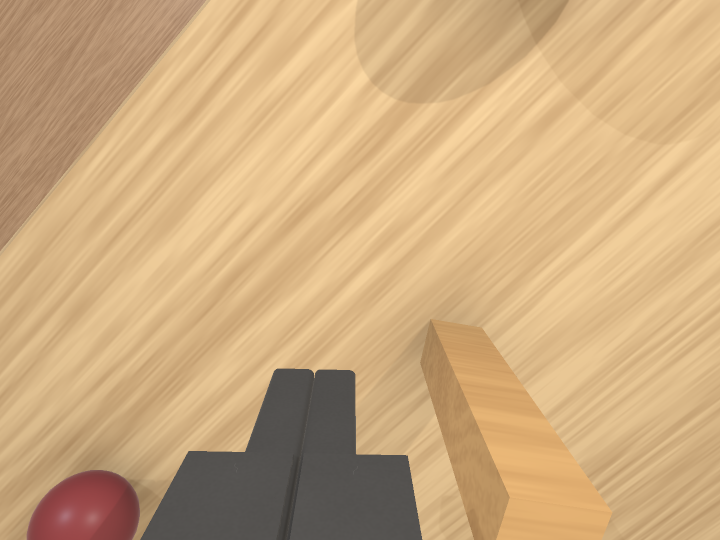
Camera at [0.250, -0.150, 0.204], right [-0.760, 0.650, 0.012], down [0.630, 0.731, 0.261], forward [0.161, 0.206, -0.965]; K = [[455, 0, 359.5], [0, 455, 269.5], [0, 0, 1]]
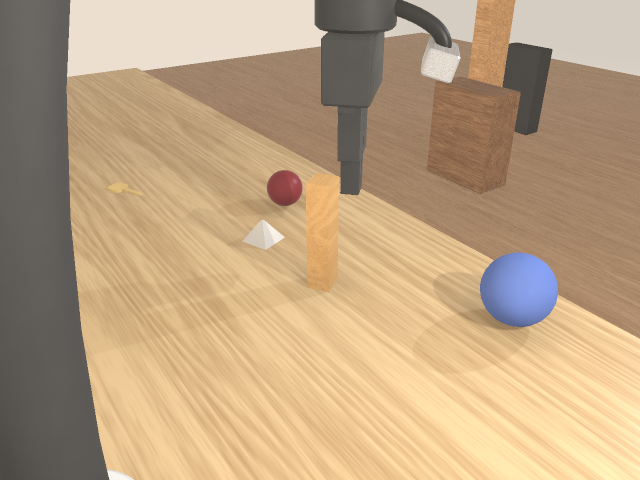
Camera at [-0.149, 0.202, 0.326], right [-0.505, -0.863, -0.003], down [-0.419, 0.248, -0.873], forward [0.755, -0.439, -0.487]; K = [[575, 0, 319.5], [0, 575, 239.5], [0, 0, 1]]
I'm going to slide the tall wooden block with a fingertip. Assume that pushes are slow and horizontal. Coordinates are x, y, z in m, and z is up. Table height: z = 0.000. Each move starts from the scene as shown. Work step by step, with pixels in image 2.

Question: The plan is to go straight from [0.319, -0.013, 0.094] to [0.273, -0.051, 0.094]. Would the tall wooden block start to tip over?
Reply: Center of mass: [322, 234]
Path: [268, 192] to [326, 201]
The push is 0.094 m up, and the edge of the base is 0.012 m past the center of mass.
Tipping takes table friction over about 0.1, and most tables have more.
Answer: Yes

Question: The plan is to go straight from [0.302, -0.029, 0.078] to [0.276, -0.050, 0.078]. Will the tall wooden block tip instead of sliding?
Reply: Center of mass: [322, 234]
Path: [292, 209] to [323, 214]
The push is 0.078 m up, and the edge of the base is 0.012 m past the center of mass.
Tipping takes table friction over about 0.2, and most tables have more.
Answer: Yes.
